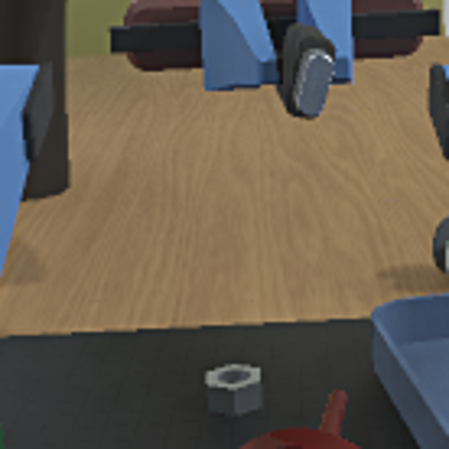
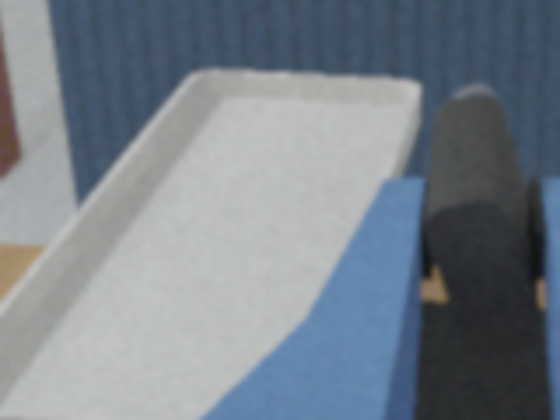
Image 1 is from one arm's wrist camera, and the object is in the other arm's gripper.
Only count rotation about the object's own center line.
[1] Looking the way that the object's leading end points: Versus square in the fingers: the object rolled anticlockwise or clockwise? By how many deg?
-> anticlockwise, 16 deg

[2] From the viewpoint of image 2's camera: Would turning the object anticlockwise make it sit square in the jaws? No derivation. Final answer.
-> no
